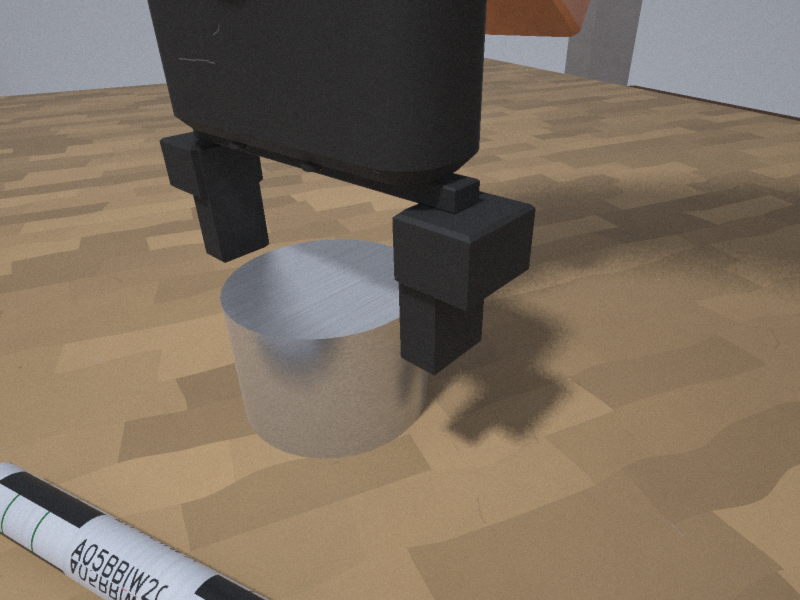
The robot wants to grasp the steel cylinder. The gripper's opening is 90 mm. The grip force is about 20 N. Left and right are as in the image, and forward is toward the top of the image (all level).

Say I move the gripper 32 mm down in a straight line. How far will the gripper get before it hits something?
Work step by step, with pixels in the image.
Path of the gripper's tip: (323, 293) to (331, 368)
Height above the table: 43 mm to 11 mm
Nothing is in the way.
Answer: All the way
